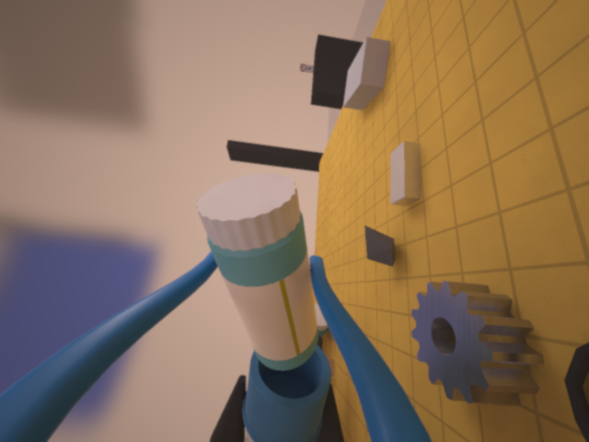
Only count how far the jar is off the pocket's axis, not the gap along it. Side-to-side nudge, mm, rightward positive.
5.9 mm
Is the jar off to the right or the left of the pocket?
It's off to the left.
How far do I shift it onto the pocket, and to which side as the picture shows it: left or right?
5.9 mm to the right
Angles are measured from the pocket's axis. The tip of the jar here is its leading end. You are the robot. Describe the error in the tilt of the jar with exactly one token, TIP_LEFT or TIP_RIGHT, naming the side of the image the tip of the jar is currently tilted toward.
TIP_RIGHT
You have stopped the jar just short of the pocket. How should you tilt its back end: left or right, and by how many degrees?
Right, 13°
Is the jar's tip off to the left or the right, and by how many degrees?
The right, 13°
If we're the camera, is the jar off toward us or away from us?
away from us
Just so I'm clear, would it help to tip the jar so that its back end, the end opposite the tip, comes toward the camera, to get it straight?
No
